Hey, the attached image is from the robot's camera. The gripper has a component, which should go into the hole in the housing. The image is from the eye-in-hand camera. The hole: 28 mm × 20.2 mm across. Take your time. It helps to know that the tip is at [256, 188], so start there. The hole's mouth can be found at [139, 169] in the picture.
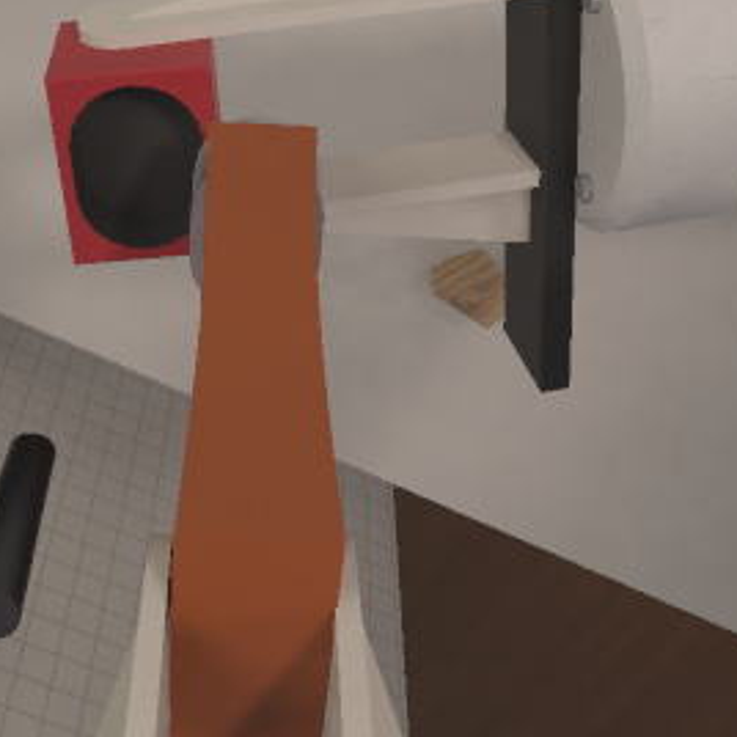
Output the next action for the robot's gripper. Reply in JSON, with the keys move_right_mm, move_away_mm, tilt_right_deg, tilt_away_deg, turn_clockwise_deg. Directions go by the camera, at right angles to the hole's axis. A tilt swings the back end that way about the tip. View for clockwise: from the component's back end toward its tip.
{"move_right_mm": -17.8, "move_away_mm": -2.3, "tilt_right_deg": 2, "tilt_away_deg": -4, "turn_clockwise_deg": -7}
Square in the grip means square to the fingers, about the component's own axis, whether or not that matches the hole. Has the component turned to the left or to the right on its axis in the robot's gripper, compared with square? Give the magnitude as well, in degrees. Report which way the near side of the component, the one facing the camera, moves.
Right, 3 degrees
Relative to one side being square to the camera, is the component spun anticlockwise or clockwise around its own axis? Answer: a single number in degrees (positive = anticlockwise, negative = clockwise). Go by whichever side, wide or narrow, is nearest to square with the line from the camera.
-2
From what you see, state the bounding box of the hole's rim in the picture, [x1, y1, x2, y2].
[69, 86, 208, 248]
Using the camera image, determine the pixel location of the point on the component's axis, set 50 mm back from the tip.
[253, 419]
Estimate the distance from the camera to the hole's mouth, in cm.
19.3 cm
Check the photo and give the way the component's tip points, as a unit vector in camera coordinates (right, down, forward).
[-0.02, -0.47, 0.88]
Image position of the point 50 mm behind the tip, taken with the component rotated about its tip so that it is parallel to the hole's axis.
[270, 397]
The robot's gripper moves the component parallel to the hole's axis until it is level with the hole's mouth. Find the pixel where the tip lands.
[256, 185]
